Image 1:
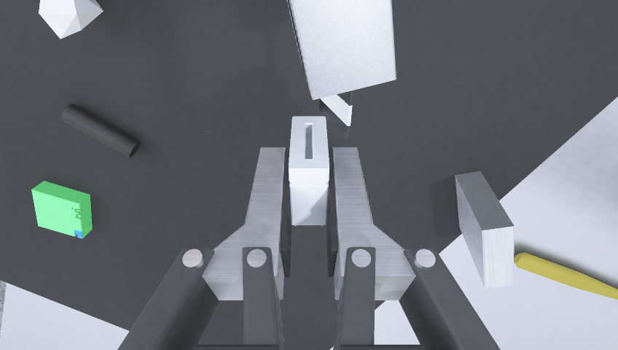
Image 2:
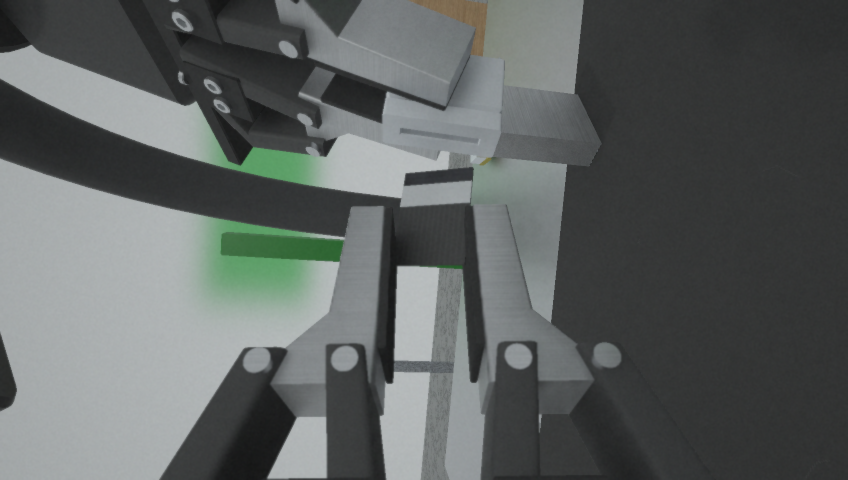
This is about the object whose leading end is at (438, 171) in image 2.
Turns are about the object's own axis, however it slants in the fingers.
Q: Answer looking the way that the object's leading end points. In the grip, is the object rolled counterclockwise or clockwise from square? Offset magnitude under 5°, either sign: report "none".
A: Counterclockwise

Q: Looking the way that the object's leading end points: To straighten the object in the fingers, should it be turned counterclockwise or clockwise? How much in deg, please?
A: Clockwise, 18°

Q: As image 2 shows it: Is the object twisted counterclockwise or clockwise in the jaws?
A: Counterclockwise
